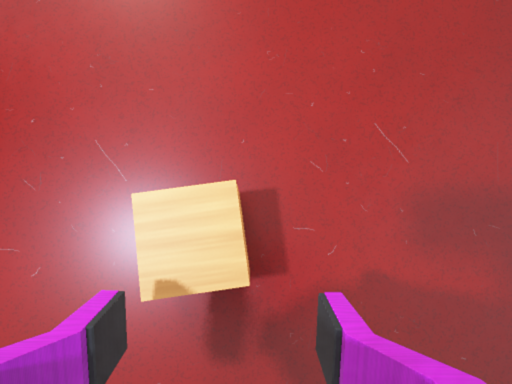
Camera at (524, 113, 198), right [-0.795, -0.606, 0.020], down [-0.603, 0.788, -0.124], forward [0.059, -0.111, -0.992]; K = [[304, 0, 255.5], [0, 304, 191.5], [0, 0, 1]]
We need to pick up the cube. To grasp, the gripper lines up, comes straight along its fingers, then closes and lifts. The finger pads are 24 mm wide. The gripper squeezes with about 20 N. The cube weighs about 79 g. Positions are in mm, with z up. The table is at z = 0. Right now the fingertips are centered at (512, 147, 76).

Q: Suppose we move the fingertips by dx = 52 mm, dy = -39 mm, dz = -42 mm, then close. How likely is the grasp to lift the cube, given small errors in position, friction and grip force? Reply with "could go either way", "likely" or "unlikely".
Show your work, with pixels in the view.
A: Open fingertips: (131, 176) and (264, 178)
Their height above the table: 34 mm
Way in: clear.
The fingers overlap it by 21 mm from their tips.
Width at the pads: 51 mm
Once gripped, the pads press on it head-on.
Weight: about 79 g
Center of mass: (198, 237)
The pads can hold that.
Answer: likely
